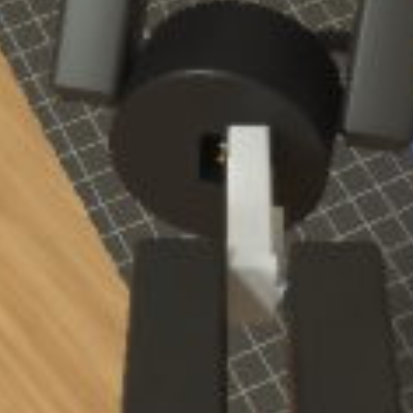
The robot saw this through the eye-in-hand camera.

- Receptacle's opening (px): [220, 160]
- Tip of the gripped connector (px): [248, 148]
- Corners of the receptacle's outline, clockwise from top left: [200, 132], [242, 138], [238, 187], [198, 180]
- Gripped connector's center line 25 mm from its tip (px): [250, 293]
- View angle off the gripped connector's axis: 40.8°
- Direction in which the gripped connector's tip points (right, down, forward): [0.03, -0.69, 0.72]
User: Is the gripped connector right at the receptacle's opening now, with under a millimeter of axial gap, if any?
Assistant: Yes
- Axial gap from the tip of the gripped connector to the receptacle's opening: 0.5 mm
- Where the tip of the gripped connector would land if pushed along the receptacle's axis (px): [248, 146]
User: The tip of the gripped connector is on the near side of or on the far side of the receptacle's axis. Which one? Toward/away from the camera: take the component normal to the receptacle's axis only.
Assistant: Near side
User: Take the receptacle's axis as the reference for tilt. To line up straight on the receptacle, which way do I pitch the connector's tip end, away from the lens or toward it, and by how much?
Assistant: Toward the lens, 2.2°
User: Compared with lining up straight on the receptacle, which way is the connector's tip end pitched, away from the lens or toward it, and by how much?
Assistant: Away from the lens, 2.2°
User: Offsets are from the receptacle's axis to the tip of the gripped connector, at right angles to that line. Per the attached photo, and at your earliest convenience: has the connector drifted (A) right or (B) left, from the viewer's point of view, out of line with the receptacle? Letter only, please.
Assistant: A
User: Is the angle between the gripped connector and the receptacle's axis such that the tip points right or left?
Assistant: Left
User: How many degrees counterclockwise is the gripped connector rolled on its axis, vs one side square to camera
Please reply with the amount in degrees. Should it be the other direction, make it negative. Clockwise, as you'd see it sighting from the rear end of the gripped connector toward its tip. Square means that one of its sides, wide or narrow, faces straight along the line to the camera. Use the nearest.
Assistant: -2.7
